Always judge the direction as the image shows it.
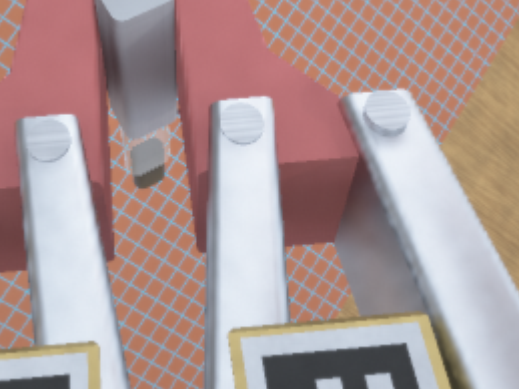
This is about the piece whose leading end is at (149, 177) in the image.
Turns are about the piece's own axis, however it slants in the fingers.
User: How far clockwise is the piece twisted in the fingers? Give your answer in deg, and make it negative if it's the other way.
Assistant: -23
